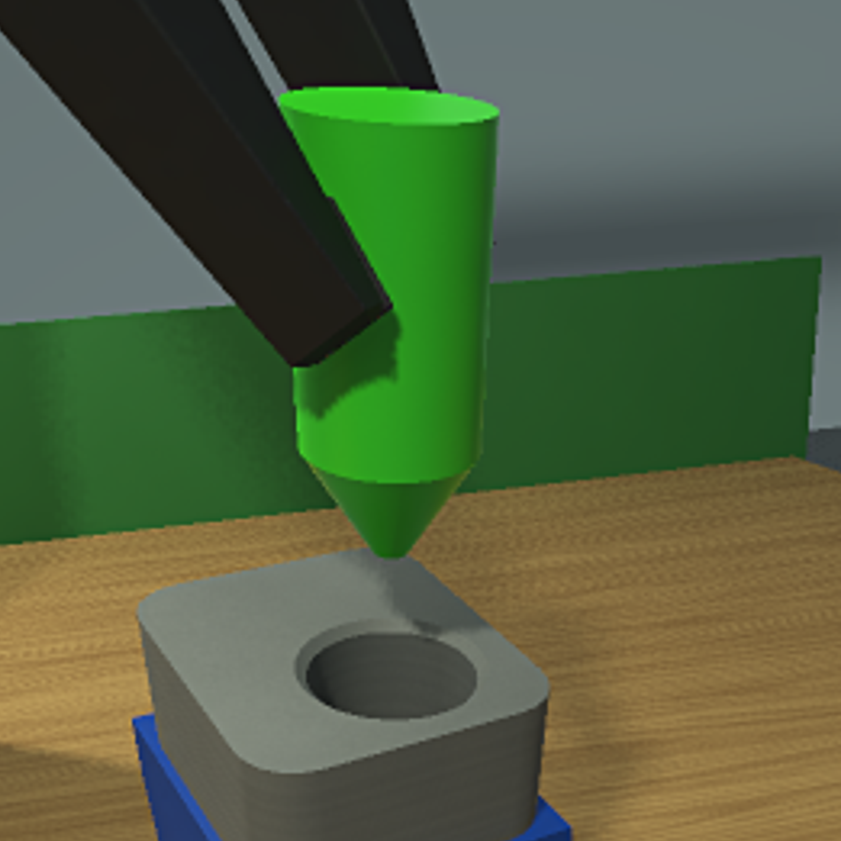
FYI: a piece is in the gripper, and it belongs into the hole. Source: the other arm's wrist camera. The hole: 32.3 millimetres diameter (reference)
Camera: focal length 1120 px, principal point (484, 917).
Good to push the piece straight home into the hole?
Yes. It's lined up and straight, so push it straight in.
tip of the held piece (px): (390, 550)
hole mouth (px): (392, 665)
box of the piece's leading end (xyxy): [372, 542, 408, 559]
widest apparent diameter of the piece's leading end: 37 px
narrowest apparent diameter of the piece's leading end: 16 px
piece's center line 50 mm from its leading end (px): (389, 217)
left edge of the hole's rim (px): (305, 664)
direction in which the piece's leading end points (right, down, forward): [-0.06, 0.73, 0.68]
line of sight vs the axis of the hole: 59 deg
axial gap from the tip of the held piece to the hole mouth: 22.8 mm
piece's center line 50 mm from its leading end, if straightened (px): (389, 217)
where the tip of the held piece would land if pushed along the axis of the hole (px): (390, 666)
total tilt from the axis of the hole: 0 deg
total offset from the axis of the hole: 0.4 mm
